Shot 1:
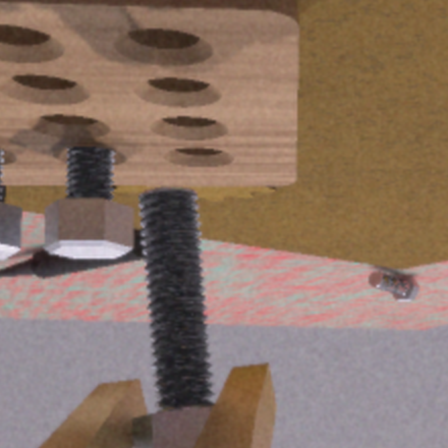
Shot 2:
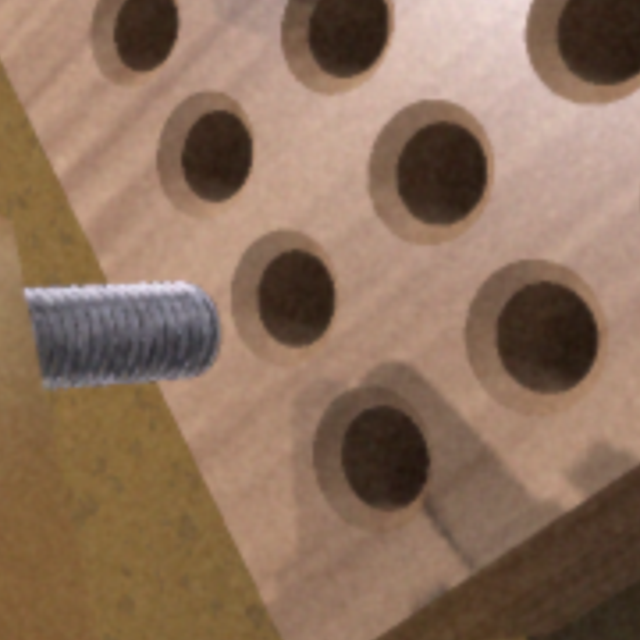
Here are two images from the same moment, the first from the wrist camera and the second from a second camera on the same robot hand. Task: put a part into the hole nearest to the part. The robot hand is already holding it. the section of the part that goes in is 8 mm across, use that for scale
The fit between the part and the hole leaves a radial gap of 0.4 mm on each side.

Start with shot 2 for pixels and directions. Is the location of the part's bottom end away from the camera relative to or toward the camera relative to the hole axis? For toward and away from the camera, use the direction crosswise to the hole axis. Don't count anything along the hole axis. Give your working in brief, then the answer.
Shot 2: tip at (189, 330), hole at (283, 297)
Shot 1: tip at (168, 193), hole at (178, 93)
Let g be the gap along the axis, d the offset away from shot 2's camera, and s the offset downward in shot 2
s ≈ 3.1 mm
In shot 2 it looks 7.3 mm out along the axis: 0.63 g + 0.78 d - 0.01 s = 7.3
In shot 1 it looks 13.4 mm out along the axis: 0.94 g + 0.17 d - 0.29 s = 13.4
Solving: g = 15.8 mm, d = -3.4 mm
Answer: Toward
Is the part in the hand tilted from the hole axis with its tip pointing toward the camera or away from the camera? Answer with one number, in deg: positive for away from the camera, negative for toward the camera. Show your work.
If it were straight, the part would be seen about 42° from end-on
It's seen about 45° from end-on
Its rear end leans 45 - 42 = 3° away from the camera, so its tip points toward the camera
Answer: -3
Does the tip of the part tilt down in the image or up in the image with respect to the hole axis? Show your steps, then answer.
Tip at (189, 330)
10 mm back along its center line: (96, 335)
If it were straight, that would be at (101, 326)
The difference has a component of 9.0 px down in the image
At about 12.96 px/mm, that's 9.0 / 12.96 = 0.7 mm
Its rear end leans asin(0.7 / 10) = 4° that way, so its tip points up in the image
Answer: Up
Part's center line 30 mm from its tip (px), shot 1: (186, 416)
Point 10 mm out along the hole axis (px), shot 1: (177, 161)
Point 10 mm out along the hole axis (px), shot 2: (207, 293)
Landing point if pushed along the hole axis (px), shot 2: (312, 334)
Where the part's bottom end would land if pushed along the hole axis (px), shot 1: (168, 81)
